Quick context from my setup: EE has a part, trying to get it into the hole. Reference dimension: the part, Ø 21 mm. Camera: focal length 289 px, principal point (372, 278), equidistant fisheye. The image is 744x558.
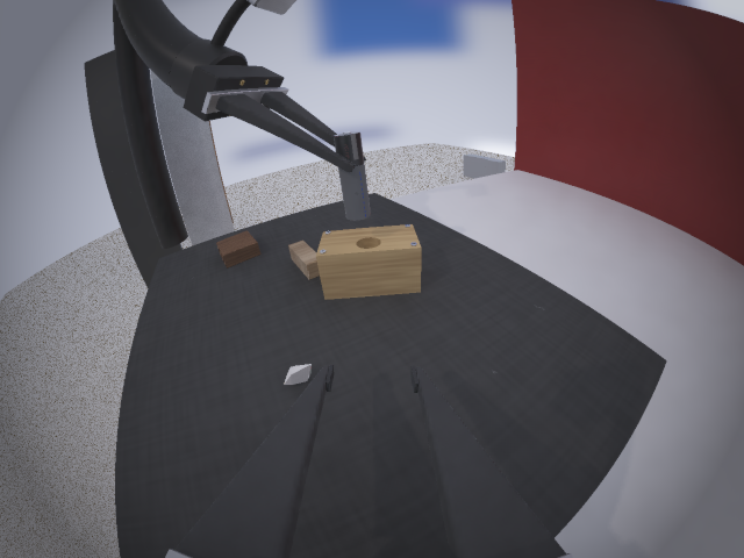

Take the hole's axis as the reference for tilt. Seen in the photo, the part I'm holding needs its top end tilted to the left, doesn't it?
No
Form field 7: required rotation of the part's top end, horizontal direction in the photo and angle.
Right, 2°
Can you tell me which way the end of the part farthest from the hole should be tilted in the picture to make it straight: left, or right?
Right
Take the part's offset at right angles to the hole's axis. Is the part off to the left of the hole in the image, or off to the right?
It's off to the left.
